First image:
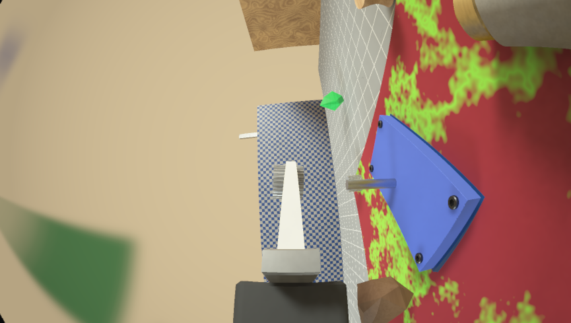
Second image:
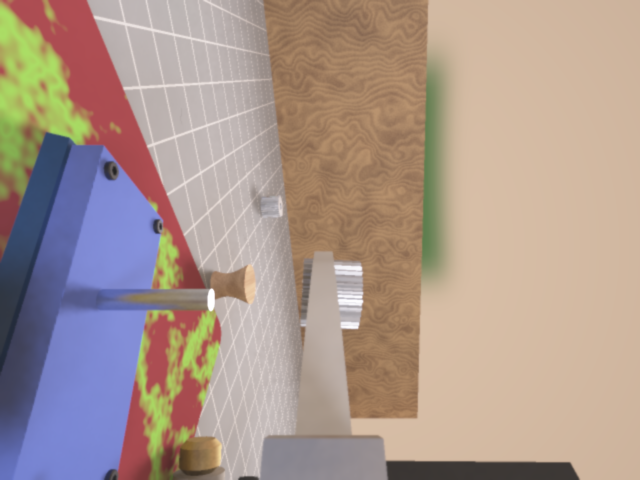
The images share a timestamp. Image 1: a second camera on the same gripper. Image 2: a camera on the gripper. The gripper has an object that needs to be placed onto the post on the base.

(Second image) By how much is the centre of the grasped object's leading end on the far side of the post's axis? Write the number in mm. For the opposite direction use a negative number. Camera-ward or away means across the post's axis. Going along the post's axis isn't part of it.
1
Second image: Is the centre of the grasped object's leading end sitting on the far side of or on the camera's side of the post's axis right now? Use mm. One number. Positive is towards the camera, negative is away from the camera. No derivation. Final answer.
-1
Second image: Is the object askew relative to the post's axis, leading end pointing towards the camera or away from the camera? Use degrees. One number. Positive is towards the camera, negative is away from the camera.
3
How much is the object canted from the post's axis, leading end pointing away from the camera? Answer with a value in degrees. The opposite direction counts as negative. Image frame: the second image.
-3
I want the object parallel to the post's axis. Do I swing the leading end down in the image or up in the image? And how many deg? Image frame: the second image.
down, 3°
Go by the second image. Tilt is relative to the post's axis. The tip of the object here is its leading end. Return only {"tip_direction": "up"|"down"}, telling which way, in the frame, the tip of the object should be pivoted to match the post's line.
{"tip_direction": "down"}
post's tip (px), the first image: [346, 184]
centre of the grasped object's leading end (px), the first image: [301, 182]
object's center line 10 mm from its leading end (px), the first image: [285, 182]
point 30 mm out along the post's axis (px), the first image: [296, 185]
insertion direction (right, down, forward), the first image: [1.00, 0.00, 0.00]
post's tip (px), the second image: [211, 299]
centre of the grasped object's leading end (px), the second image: [302, 291]
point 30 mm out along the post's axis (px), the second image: [312, 299]
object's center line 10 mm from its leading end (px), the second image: [335, 293]
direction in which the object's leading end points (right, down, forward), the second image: [-1.00, -0.05, -0.05]
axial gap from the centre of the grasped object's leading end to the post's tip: 27 mm
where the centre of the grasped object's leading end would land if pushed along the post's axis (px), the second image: [212, 291]
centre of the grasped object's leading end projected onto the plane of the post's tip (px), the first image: [346, 182]
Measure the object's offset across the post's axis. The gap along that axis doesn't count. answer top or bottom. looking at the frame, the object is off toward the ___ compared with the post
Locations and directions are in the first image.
top
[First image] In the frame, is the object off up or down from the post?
up
